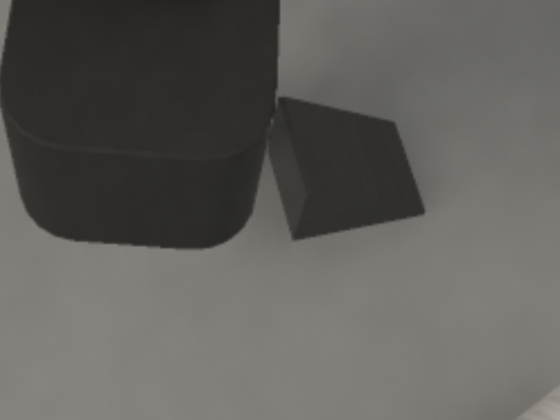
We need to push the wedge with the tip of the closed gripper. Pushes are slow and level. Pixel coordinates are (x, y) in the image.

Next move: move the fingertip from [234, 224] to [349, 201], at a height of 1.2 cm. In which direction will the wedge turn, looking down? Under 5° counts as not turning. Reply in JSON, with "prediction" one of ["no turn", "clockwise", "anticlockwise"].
{"prediction": "anticlockwise"}
